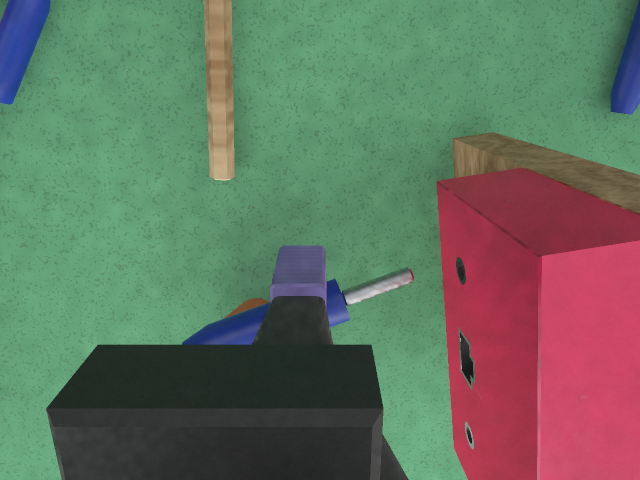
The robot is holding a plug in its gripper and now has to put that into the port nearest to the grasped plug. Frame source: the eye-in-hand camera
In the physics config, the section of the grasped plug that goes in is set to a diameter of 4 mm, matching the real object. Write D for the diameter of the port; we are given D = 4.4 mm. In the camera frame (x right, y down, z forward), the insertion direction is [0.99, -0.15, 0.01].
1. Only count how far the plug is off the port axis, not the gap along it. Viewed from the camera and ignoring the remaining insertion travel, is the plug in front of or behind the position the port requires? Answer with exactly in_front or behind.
behind
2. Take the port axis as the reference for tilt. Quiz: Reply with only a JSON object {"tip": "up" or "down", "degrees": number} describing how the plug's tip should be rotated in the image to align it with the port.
{"tip": "down", "degrees": 10.8}
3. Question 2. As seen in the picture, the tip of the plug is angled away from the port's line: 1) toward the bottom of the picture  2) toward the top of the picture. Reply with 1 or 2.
2
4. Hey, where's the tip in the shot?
(411, 273)
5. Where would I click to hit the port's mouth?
(460, 270)
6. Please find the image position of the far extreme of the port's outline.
(458, 271)
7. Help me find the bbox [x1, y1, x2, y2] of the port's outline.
[457, 261, 464, 279]
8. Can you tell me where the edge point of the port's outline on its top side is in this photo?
(459, 261)
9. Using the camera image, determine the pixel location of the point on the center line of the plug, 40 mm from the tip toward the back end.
(257, 330)
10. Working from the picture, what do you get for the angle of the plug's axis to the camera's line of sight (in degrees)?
79.6°
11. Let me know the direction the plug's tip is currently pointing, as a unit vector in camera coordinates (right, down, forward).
[0.94, -0.34, 0.03]
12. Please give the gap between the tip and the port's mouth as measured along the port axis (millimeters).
11 mm
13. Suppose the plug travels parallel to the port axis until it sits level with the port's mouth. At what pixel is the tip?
(456, 266)
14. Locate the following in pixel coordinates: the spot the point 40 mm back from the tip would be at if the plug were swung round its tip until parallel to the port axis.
(249, 299)
